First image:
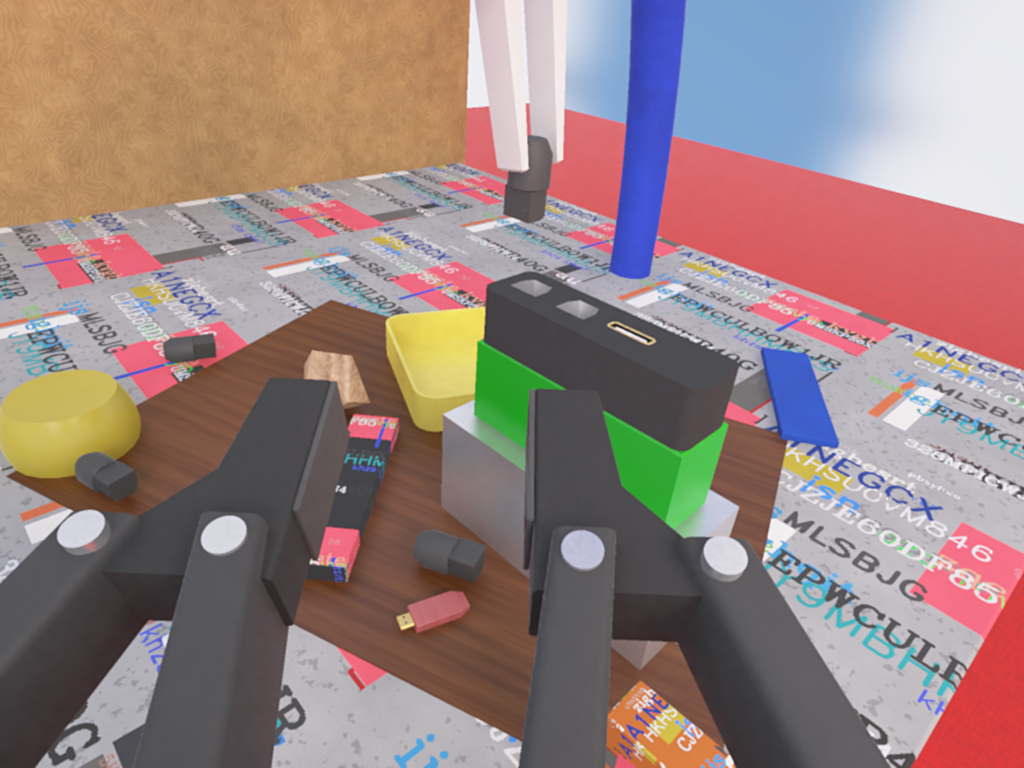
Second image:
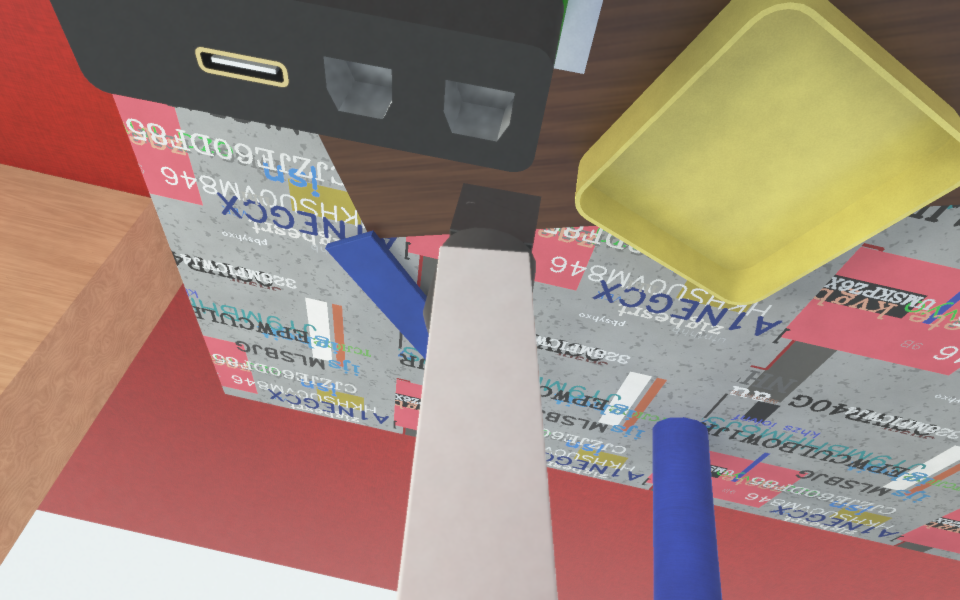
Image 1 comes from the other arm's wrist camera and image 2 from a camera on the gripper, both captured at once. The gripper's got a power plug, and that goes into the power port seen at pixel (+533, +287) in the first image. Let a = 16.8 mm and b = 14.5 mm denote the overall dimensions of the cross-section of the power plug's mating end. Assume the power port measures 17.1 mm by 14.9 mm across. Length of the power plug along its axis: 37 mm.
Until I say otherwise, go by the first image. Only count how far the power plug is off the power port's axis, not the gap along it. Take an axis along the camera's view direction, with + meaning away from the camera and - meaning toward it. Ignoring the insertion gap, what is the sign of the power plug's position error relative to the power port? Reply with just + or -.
+

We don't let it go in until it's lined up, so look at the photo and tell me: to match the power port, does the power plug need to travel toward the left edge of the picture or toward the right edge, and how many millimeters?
Toward the right edge, 6.7 mm
